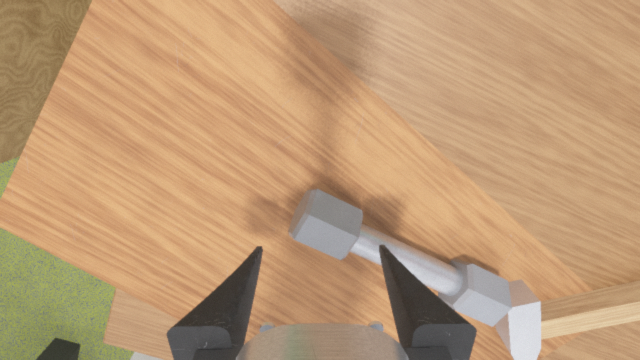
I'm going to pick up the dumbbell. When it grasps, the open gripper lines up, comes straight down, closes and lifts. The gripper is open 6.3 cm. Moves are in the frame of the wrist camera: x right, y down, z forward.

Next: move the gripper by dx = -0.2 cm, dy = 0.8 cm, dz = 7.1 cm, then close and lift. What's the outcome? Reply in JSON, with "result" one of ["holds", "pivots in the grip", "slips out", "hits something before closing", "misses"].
{"result": "hits something before closing"}

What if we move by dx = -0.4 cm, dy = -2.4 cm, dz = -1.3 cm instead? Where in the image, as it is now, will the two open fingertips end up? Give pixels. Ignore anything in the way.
(249, 206) and (374, 205)

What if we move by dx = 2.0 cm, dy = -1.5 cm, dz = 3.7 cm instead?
(303, 213) and (399, 212)

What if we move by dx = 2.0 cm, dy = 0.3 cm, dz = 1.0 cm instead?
(300, 250) and (410, 249)

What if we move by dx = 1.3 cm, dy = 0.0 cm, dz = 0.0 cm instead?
(286, 248) and (403, 247)

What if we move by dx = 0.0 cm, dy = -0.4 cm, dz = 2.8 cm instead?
(270, 232) and (370, 231)

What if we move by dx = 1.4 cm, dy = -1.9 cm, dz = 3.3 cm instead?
(293, 208) and (390, 207)

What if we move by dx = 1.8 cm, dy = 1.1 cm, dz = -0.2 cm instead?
(295, 270) and (413, 269)

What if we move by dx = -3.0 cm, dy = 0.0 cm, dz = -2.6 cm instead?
(187, 261) and (324, 259)
